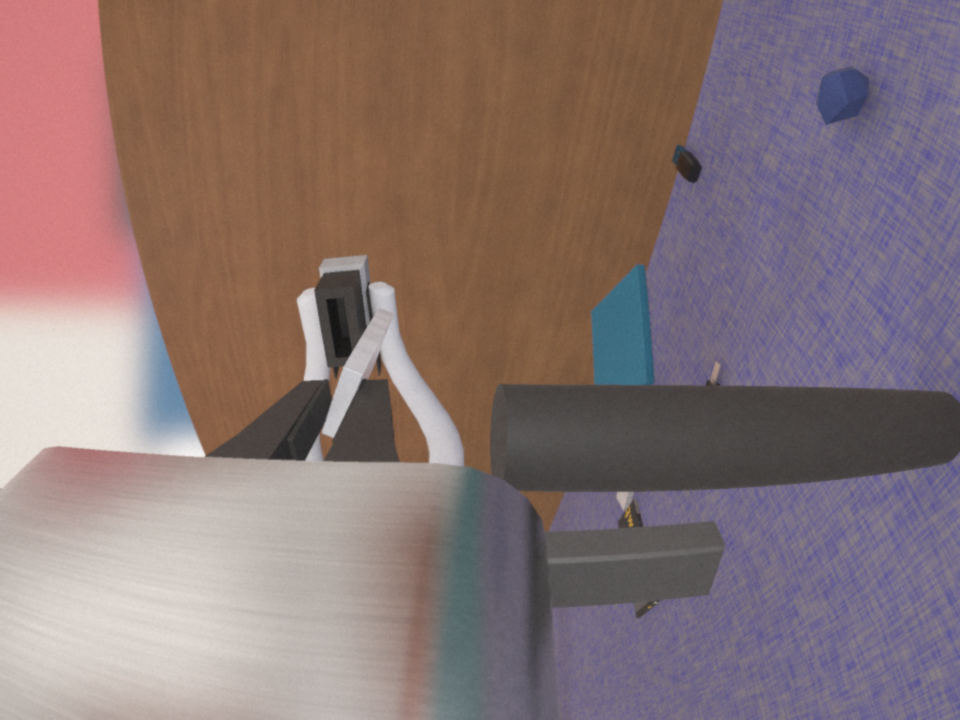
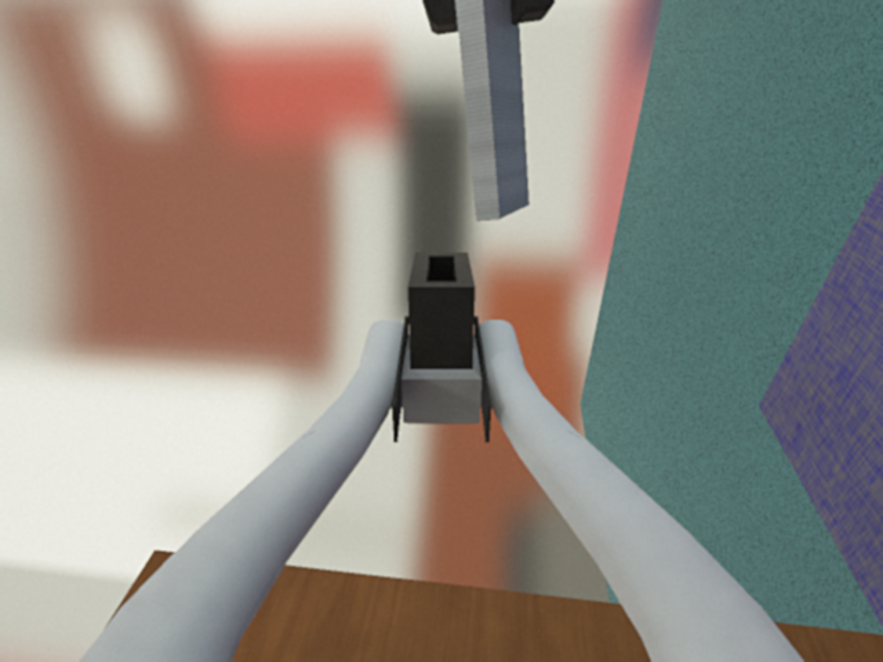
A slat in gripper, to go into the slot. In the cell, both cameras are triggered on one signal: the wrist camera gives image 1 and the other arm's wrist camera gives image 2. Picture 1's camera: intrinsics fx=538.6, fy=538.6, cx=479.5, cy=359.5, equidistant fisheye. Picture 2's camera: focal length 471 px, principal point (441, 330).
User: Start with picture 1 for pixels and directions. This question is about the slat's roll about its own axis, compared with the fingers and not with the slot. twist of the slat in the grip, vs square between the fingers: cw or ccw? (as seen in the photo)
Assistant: cw
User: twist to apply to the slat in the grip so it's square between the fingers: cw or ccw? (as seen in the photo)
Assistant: ccw
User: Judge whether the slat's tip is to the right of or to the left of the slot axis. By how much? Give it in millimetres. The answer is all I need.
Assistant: 10.8 mm right
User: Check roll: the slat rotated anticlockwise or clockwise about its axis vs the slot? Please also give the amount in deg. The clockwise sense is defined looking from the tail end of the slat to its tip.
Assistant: 26 degrees clockwise
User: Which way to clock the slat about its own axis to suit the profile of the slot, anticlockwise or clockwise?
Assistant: Anticlockwise
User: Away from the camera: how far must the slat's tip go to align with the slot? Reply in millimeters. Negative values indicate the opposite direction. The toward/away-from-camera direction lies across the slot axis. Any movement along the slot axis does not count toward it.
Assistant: 5.0
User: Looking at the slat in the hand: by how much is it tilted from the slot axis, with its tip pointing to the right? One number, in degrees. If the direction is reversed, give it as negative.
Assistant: 7
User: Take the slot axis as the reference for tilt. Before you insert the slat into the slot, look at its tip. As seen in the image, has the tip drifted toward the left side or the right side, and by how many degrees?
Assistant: The right side, 7 degrees
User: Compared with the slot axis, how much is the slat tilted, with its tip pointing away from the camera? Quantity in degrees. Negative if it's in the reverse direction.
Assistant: 0
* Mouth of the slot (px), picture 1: (339, 328)
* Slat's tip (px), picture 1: (376, 338)
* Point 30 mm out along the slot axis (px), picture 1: (322, 378)
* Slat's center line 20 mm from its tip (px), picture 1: (359, 370)
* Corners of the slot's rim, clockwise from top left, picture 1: (325, 299), (344, 297), (353, 356), (335, 358)
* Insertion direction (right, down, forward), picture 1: [-0.09, -0.46, 0.88]
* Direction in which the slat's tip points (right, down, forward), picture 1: [0.03, -0.42, 0.91]
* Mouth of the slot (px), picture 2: (441, 267)
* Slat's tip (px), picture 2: (504, 212)
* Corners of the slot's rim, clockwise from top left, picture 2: (428, 255), (454, 255), (456, 281), (426, 281)
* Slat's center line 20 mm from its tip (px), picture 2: (496, 95)
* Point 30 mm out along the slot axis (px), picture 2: (441, 96)
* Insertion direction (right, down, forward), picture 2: [0.00, 0.92, 0.39]
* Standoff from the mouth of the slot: 10.4 mm
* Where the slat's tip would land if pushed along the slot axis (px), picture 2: (502, 266)
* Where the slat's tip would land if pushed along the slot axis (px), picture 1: (379, 323)
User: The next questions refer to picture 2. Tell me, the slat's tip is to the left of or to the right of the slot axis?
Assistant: Right
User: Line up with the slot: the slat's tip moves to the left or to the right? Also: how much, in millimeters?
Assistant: 11.8 mm left
